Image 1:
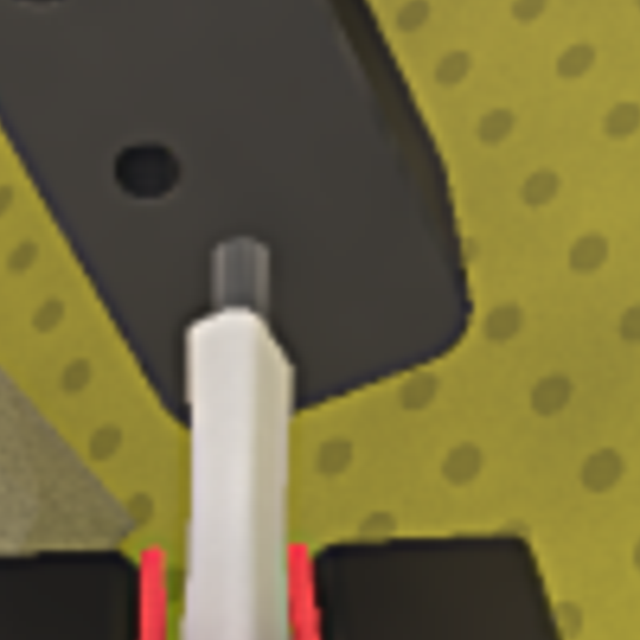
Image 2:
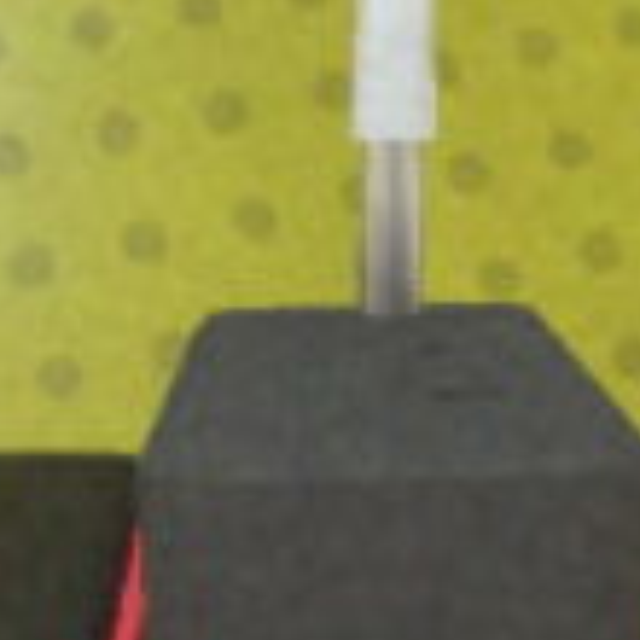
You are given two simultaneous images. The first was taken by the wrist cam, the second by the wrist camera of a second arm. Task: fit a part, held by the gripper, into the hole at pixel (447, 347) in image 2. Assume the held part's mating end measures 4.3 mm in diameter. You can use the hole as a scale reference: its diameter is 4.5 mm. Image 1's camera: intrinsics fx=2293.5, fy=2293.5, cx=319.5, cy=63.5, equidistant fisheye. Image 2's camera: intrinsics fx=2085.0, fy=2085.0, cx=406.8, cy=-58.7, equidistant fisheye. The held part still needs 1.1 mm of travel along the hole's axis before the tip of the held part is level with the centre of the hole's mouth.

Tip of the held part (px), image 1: [241, 261]
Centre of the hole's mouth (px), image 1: [147, 173]
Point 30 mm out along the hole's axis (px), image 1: [139, 426]
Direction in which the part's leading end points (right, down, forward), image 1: [-0.02, -0.49, 0.87]
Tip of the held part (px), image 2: [390, 314]
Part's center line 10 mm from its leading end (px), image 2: [392, 165]
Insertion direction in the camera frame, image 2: [0.02, 1.00, -0.05]
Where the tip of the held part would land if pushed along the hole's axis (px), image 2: [390, 330]
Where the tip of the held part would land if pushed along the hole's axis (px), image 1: [241, 253]
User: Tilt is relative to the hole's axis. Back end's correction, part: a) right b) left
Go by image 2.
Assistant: b
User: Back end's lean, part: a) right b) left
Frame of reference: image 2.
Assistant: a
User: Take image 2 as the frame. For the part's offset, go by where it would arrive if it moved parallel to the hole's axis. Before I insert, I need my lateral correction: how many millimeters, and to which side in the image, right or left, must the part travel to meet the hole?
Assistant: 3.7 mm, right
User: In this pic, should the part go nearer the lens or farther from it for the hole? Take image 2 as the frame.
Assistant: Nearer
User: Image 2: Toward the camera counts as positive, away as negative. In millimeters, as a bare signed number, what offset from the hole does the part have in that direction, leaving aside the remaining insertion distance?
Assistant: -8.7
